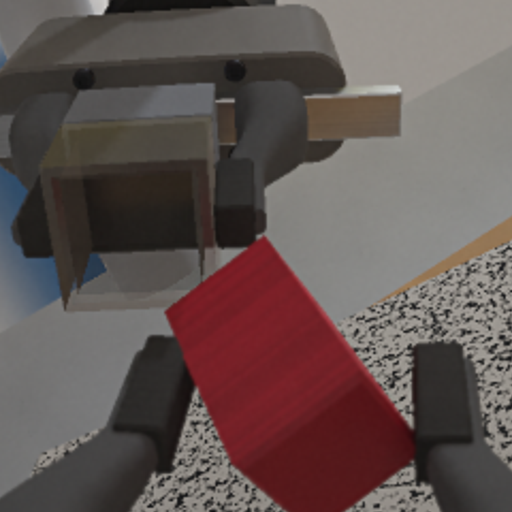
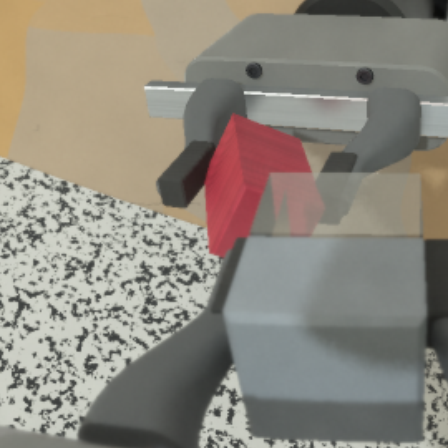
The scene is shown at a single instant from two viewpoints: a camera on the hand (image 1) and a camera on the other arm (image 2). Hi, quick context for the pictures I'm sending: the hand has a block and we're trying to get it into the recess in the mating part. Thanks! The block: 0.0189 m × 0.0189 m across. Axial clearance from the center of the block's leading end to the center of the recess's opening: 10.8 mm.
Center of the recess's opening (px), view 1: [131, 239]
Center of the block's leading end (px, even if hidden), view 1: [245, 309]
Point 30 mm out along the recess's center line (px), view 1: [107, 347]
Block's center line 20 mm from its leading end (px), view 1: [290, 384]
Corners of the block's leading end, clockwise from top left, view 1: [170, 308], [260, 239], [316, 309], [232, 373]
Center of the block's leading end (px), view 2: [267, 234]
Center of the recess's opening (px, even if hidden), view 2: [348, 235]
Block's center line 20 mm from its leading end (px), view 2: [257, 187]
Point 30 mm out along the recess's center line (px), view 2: [357, 159]
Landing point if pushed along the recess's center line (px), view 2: [257, 265]
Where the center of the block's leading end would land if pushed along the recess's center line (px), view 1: [245, 273]
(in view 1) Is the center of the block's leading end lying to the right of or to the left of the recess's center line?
Right
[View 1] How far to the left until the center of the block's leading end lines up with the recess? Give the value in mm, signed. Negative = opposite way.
19.2
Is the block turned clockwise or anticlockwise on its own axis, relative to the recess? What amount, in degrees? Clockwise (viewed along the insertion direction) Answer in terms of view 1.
Anticlockwise, 30°
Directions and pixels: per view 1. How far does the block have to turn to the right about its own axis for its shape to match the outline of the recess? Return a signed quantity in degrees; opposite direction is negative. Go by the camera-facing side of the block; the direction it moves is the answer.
30
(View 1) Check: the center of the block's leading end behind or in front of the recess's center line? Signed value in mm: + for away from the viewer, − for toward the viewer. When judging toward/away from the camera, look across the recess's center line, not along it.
4.2
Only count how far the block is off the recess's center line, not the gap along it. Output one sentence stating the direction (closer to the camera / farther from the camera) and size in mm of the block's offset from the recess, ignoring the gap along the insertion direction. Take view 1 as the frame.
The block is 4.2 mm farther from the camera.
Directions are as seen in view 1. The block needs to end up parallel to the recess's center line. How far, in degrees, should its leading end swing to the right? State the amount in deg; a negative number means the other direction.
17
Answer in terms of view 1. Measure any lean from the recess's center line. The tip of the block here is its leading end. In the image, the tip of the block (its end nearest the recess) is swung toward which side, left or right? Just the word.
left
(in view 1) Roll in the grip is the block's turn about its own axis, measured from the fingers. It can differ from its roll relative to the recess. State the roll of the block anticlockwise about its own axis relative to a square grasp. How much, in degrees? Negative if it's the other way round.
30
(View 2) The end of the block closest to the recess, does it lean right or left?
It leans right.
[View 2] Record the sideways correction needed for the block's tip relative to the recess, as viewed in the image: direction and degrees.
Left, 16°
